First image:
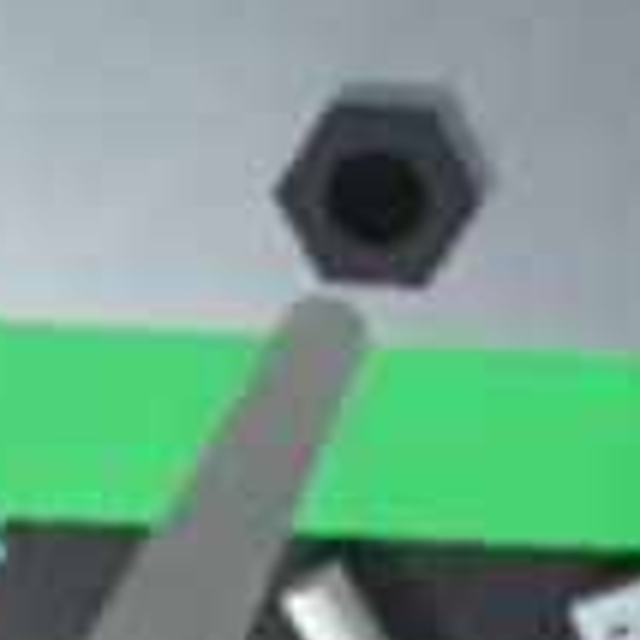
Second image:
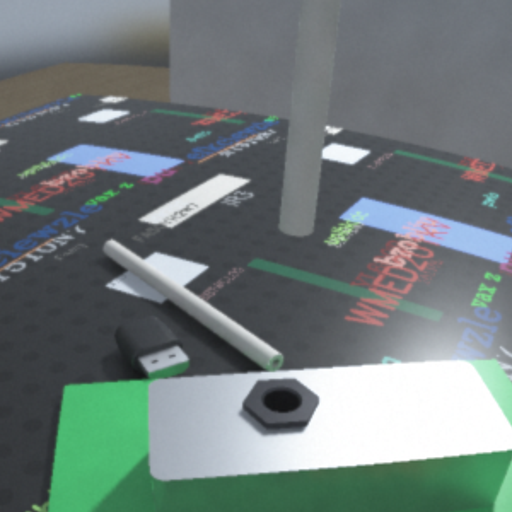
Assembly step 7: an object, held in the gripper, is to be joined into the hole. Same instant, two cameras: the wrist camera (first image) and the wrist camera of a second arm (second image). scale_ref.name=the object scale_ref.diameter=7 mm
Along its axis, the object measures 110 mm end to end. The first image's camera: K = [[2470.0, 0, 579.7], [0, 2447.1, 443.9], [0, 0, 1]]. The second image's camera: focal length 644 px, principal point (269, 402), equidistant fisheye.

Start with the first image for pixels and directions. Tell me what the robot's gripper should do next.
Swing the object's rear end 2 deg to the right, pivoting on its tip. Shift the object 0.8 mm to the right. Then push it straight in.
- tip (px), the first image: (321, 339)
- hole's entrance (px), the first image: (376, 200)
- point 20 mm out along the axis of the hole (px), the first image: (359, 253)
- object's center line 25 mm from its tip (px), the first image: (271, 439)
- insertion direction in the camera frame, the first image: [0.00, -0.32, 0.95]
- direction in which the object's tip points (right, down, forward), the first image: [0.03, -0.30, 0.95]
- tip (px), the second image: (296, 228)
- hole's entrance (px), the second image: (281, 399)
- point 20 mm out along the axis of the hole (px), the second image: (286, 330)
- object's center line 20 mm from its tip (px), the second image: (306, 136)
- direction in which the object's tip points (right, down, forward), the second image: [-0.08, 0.76, 0.64]
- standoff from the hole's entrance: 44.6 mm
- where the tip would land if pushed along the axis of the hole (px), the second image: (284, 398)
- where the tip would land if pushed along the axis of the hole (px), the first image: (368, 204)
